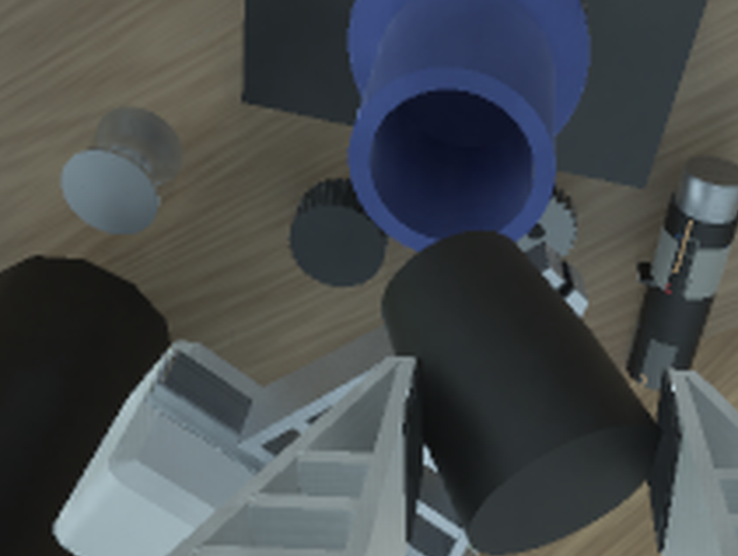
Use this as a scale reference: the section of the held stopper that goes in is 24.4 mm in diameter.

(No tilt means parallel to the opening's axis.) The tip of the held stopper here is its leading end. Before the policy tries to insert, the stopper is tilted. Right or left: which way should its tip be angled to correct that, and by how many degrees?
Right, 30 degrees

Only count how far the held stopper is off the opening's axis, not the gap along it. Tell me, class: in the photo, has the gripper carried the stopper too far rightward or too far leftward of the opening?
It has carried it too far rightward.

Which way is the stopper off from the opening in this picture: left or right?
right

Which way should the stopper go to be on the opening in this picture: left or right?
left

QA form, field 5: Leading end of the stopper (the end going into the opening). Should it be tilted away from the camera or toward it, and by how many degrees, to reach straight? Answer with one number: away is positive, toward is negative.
14°

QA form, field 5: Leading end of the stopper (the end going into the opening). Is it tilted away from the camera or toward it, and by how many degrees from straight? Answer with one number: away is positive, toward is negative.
-14°
